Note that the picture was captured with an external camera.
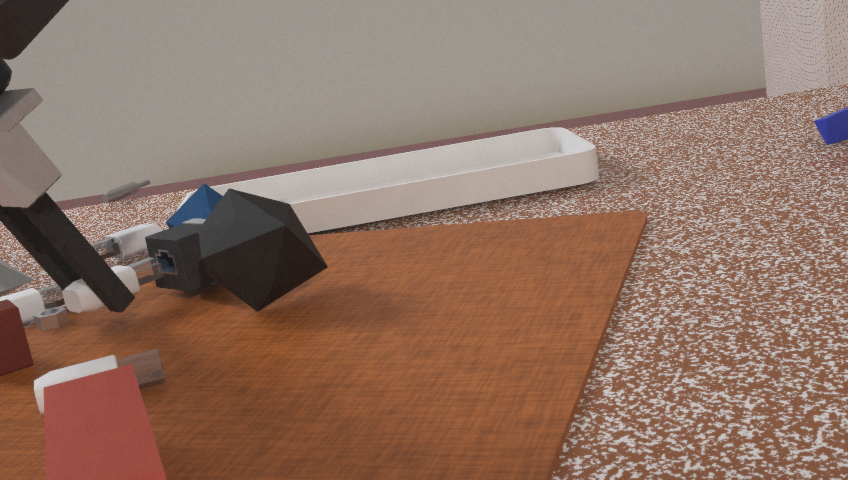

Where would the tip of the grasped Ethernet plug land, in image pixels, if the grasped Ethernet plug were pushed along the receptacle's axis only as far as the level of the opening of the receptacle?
(163, 265)
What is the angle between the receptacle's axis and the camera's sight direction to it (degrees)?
57.7
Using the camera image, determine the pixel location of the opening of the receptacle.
(166, 264)
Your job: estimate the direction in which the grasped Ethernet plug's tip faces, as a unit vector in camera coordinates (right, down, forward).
[0.63, -0.30, 0.71]
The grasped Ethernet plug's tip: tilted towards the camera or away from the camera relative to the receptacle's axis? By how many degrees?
0.2 degrees towards
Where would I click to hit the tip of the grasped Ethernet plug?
(155, 268)
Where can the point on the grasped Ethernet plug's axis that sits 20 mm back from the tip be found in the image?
(118, 283)
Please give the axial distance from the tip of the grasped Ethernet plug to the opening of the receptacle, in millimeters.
4.9
